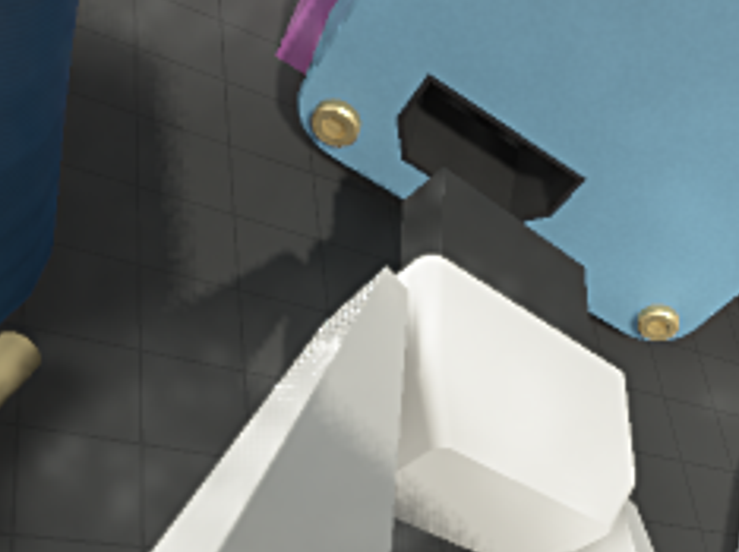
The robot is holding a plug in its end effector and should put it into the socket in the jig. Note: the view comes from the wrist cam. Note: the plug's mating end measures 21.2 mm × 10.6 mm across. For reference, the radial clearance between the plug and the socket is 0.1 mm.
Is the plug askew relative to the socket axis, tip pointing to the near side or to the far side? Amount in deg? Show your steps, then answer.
Tip at (484, 243)
30 mm back along its center line: (488, 471)
If it were straight, that would be at (447, 454)
The difference has a component of 12.6 px to the far side
At about 6.52 px/mm, that's 12.6 / 6.52 = 1.9 mm
Its tail end leans asin(1.9 / 30) = 4° that way, so its tip points to the near side
Answer: 4° to the near side

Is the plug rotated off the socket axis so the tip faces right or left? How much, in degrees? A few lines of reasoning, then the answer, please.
Tip at (484, 243)
30 mm back along its center line: (488, 471)
If it were straight, that would be at (447, 454)
The difference has a component of 43.8 px right
At about 10.68 px/mm, that's 43.8 / 10.68 = 4.1 mm
Its tail end leans asin(4.1 / 30) = 8° that way, so its tip points left
Answer: 8° left

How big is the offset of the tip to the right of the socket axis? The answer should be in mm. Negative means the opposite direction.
1.9

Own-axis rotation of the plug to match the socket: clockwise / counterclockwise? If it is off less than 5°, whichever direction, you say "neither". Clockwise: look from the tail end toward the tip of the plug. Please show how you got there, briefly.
Across its tip, its midline runs from (409, 193) to (551, 288)
Matched to the socket, that would run from (399, 203) to (561, 280)
So it's rolled about 10° clockwise
Answer: Counterclockwise

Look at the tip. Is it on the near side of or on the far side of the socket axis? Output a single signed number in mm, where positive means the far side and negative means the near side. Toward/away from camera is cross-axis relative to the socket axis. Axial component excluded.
-3.3

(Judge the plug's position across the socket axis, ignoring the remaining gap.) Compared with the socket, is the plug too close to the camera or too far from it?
Too close

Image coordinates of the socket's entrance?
(482, 161)

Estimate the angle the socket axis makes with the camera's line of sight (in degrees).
37

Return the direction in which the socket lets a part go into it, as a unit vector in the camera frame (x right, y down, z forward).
[0.07, -0.78, 0.62]

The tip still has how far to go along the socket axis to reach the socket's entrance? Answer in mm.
18.7 mm

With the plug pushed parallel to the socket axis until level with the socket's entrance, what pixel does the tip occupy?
(502, 142)
